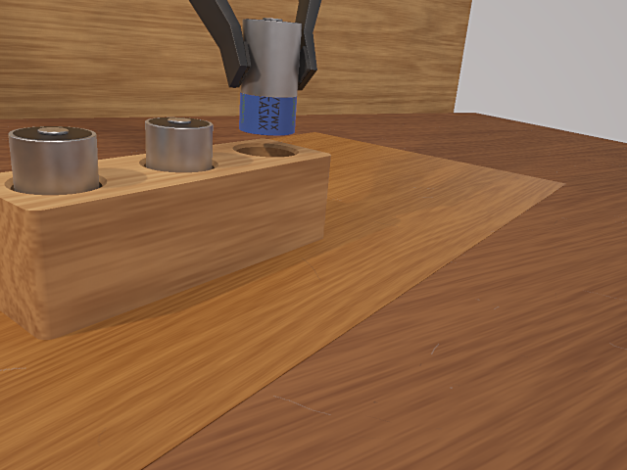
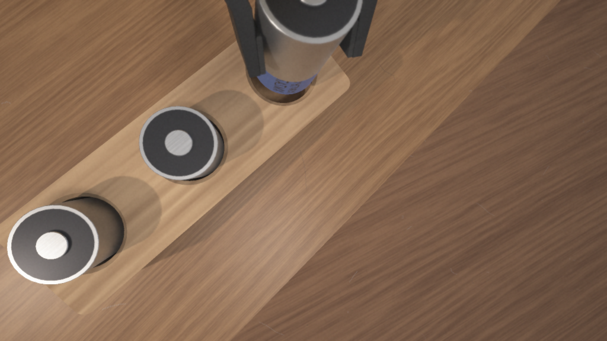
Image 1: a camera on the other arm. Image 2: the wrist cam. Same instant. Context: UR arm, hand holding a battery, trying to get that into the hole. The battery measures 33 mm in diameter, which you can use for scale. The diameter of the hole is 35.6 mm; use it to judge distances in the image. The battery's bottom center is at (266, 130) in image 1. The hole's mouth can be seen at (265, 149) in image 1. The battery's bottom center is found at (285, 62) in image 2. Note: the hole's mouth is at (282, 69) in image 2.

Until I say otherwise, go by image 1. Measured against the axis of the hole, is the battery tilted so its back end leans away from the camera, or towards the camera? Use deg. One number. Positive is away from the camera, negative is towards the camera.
0
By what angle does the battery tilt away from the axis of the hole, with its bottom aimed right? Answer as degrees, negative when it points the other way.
0
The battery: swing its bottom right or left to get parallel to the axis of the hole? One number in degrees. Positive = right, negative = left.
0
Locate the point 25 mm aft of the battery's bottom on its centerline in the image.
(269, 87)
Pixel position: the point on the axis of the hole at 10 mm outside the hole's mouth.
(266, 133)
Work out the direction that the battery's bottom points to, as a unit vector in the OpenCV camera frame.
[-0.08, 0.94, 0.34]
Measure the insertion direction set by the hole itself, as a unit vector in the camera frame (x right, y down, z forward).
[-0.08, 0.94, 0.34]
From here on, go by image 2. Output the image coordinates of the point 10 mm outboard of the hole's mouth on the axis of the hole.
(284, 63)
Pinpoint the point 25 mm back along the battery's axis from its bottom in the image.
(292, 40)
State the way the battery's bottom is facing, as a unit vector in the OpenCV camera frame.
[-0.19, 0.00, 0.98]
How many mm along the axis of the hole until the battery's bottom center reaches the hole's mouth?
11 mm
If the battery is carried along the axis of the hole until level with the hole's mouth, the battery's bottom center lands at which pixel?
(282, 69)
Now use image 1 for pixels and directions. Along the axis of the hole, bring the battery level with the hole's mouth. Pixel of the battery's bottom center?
(265, 149)
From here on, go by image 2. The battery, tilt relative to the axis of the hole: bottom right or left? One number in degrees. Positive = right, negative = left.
0
